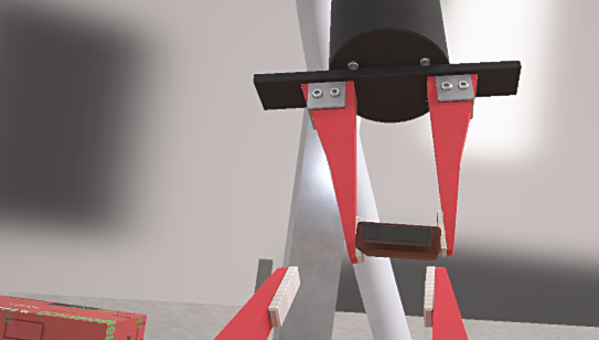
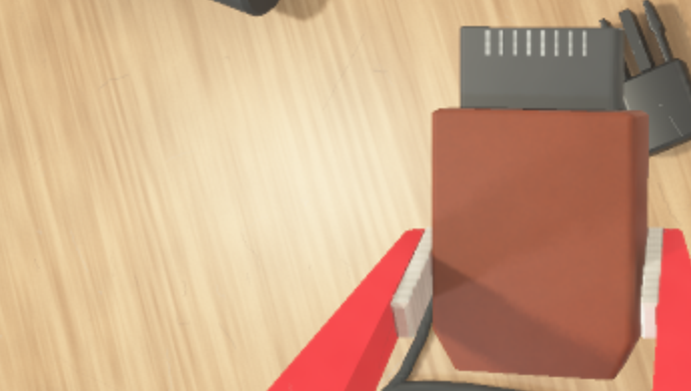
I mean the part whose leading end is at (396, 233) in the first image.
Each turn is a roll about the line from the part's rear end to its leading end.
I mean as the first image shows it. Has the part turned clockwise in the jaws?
yes
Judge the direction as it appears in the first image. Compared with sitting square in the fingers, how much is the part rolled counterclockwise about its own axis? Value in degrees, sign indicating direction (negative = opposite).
-9
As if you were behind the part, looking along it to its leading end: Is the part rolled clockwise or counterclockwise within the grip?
counterclockwise
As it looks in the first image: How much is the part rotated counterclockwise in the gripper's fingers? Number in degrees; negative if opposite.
-9
